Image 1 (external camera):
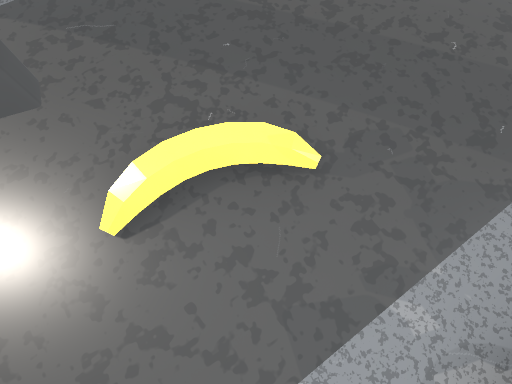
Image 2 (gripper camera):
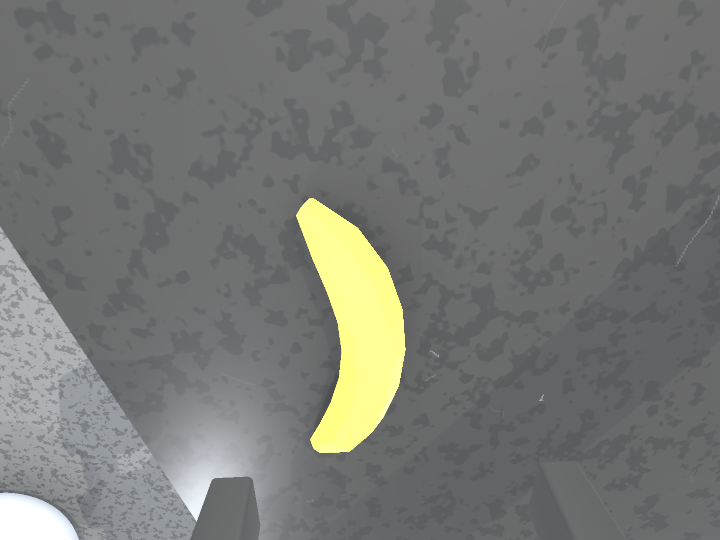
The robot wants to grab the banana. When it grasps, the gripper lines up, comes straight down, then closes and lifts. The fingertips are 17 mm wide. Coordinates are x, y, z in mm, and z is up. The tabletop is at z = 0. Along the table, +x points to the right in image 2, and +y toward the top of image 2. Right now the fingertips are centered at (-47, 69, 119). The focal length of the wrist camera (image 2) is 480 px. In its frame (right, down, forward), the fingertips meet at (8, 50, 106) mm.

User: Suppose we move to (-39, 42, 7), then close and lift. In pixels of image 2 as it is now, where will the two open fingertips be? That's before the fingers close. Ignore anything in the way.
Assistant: (317, 322) and (451, 317)

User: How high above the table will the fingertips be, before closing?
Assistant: 7 mm

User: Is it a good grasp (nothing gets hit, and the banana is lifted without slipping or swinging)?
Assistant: Yes.

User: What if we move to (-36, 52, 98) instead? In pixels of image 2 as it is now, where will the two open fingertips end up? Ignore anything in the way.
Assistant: (314, 473) and (532, 462)

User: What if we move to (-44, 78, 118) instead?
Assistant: (269, 470) and (552, 456)
